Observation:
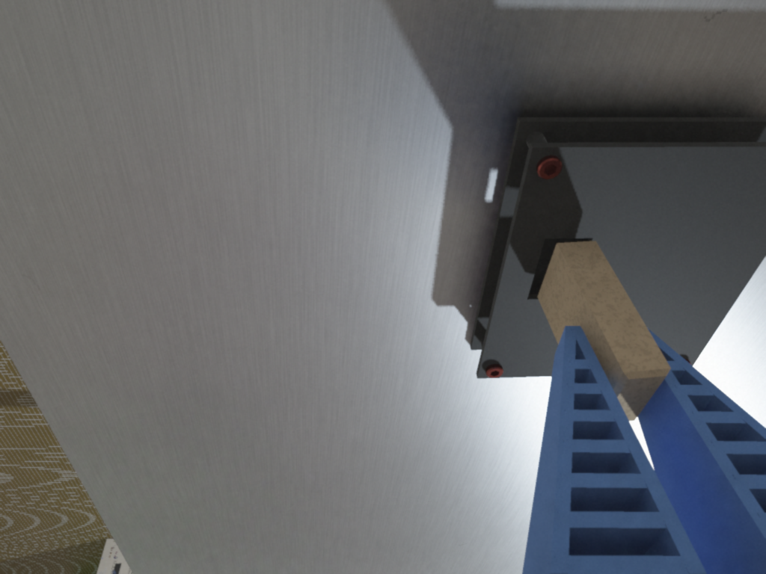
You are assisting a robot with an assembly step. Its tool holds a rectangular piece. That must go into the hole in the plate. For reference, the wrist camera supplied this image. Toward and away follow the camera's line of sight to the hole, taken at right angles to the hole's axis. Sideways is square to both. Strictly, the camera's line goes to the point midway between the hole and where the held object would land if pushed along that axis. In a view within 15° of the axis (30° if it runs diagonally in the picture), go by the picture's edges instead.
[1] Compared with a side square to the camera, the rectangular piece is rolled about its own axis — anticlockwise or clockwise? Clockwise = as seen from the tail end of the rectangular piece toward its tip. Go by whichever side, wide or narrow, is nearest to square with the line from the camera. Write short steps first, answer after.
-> Across its tip, its midline runs from (549, 268) to (578, 266)
Square to the camera, that would run from (549, 274) to (578, 260)
So it's rolled about 33° clockwise
Final answer: clockwise
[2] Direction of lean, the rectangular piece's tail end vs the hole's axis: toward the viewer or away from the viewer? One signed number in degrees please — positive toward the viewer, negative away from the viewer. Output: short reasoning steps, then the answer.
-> If it were straight, the rectangular piece would be seen about 46° from end-on
It's seen about 51° from end-on
Its tail end leans 51 - 46 = 5° away from the viewer, so its tip points toward the viewer
Final answer: -5
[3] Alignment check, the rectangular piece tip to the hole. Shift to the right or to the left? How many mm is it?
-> 1.8 mm left
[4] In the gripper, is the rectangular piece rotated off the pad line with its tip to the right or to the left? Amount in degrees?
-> 7 degrees left
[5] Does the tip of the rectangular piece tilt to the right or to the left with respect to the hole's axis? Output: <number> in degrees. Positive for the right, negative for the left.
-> -3
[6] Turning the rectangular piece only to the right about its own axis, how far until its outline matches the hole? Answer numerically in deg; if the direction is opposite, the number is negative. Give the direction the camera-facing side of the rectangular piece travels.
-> -1
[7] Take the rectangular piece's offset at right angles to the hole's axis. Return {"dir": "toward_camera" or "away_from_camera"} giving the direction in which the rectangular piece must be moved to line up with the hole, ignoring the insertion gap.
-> {"dir": "away_from_camera"}
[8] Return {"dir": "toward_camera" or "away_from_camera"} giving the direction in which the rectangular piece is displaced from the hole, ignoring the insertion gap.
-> {"dir": "toward_camera"}
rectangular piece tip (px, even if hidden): (563, 267)
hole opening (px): (558, 270)
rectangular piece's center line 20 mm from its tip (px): (589, 316)
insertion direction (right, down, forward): [-0.06, -0.69, 0.72]
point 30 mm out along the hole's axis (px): (589, 343)
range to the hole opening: 18.4 cm
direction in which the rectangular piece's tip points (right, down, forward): [-0.13, -0.72, 0.68]
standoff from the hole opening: 3.0 mm
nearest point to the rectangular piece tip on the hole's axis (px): (561, 276)
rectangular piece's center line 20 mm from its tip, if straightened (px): (584, 315)
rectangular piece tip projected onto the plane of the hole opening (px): (561, 261)
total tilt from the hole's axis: 5 degrees
